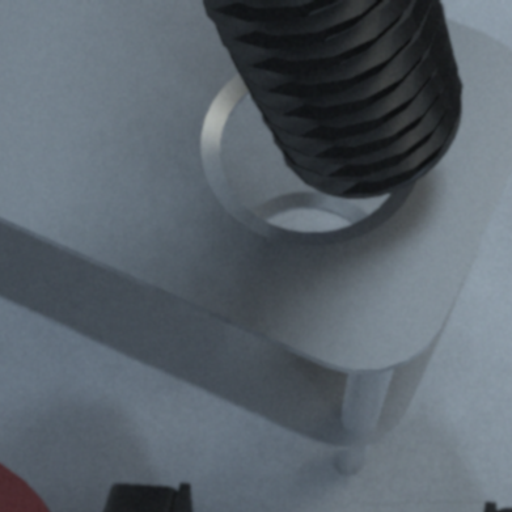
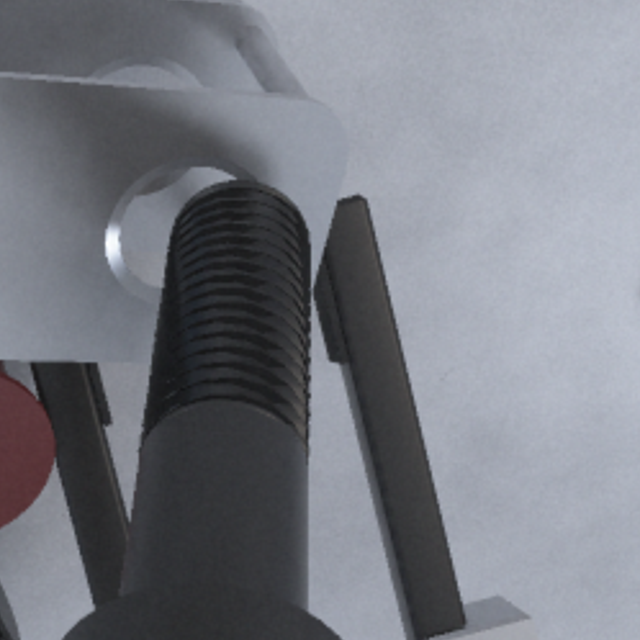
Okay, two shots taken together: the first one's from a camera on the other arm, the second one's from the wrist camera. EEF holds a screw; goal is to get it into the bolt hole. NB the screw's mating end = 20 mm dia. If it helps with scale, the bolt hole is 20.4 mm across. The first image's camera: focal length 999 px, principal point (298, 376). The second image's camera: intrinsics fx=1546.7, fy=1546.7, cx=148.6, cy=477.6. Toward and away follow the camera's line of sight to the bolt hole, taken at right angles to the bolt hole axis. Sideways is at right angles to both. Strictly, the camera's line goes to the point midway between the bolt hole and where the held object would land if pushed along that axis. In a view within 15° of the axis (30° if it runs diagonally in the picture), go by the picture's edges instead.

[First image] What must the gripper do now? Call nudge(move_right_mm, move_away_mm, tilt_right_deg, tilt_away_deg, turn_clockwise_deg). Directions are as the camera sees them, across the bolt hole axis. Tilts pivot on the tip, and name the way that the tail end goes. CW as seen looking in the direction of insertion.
nudge(-6.1, -0.2, 18, -4, 0)
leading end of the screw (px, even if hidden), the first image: (371, 122)
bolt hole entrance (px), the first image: (312, 144)
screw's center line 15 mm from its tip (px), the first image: (334, 25)
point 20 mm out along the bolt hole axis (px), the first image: (316, 29)
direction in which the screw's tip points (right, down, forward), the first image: [0.29, 0.37, 0.88]
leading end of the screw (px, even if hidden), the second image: (240, 239)
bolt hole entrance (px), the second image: (189, 234)
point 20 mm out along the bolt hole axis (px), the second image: (226, 308)
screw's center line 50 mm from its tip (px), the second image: (223, 458)
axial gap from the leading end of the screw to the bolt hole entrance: 5.1 mm
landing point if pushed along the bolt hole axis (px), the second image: (230, 221)
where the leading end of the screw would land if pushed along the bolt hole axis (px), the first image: (367, 147)
